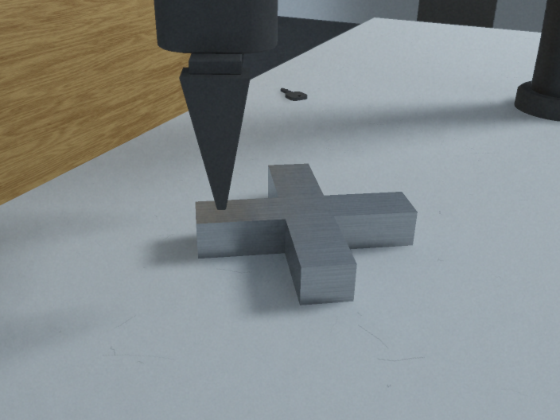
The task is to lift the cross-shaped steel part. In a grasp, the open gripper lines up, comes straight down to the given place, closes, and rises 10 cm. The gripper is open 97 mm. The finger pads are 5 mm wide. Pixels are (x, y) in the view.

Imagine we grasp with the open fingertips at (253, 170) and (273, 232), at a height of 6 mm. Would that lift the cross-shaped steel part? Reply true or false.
false
